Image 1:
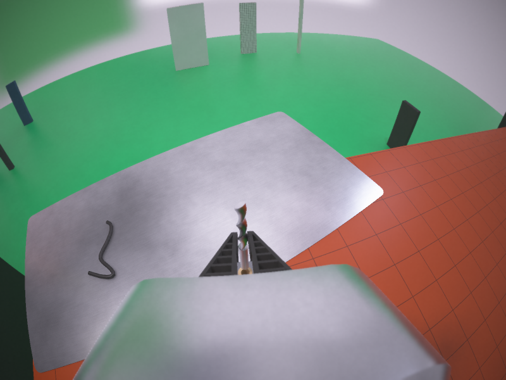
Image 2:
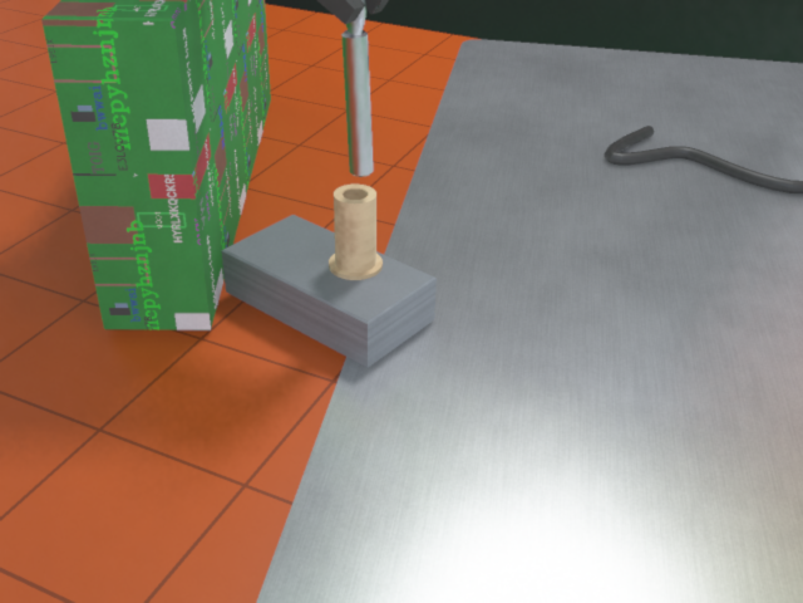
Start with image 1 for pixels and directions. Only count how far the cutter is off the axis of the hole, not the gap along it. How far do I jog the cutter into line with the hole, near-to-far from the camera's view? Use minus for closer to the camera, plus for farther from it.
-2.5 mm

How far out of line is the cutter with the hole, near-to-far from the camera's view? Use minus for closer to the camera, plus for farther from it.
+2.5 mm

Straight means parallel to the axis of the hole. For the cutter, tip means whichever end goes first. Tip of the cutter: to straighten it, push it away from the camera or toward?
Toward

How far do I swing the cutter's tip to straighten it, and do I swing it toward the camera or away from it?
3°, toward the camera

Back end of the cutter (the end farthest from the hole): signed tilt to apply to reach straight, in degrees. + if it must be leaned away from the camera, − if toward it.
3°
